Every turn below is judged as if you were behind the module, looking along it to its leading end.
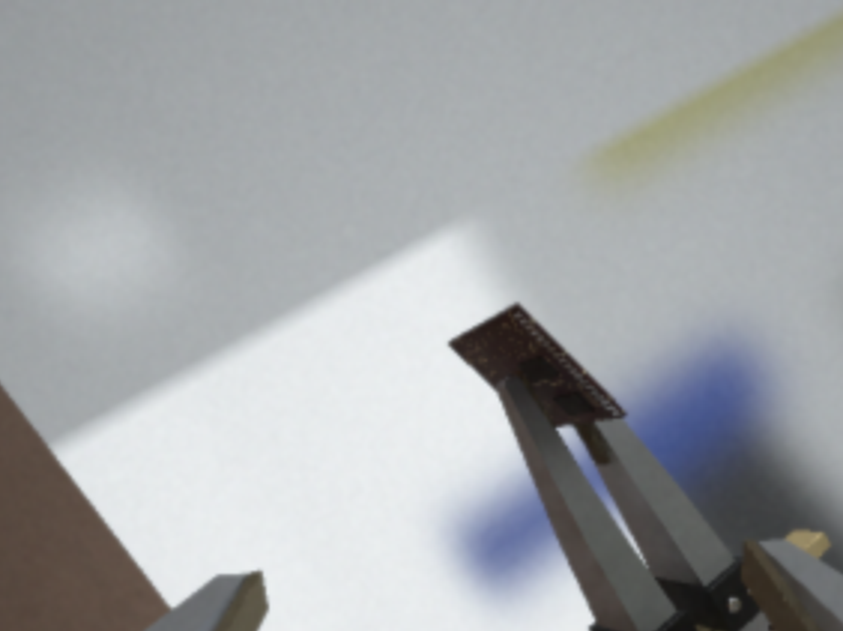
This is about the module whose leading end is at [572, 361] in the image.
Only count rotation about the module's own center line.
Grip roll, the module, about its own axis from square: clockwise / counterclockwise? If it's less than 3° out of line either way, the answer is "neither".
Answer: clockwise
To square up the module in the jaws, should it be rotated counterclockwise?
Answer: yes
